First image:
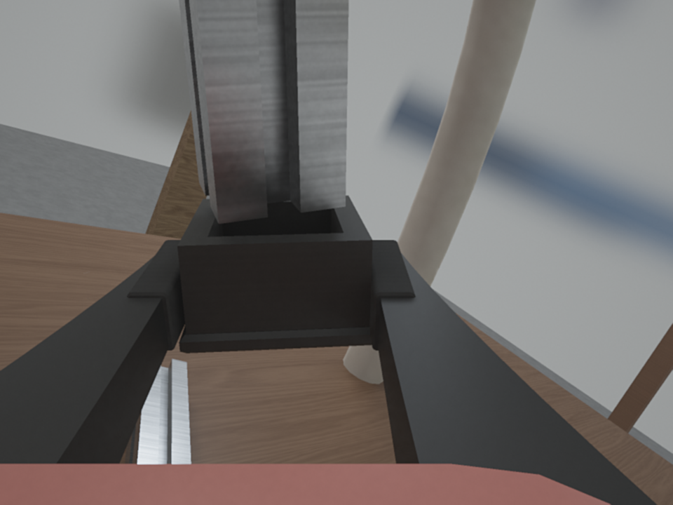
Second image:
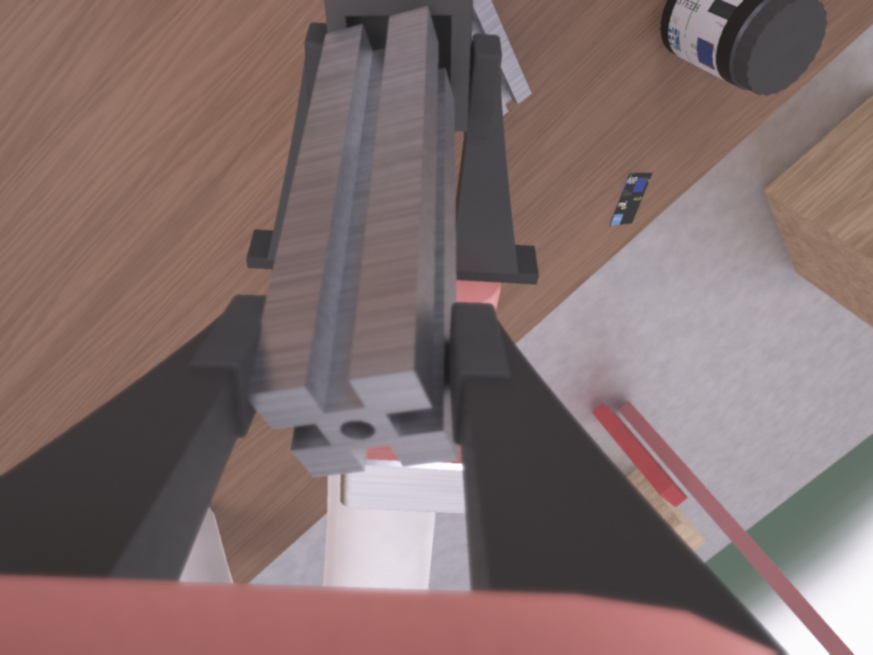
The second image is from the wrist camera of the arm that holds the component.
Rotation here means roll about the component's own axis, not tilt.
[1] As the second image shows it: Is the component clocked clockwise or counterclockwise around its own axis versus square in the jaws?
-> Counterclockwise
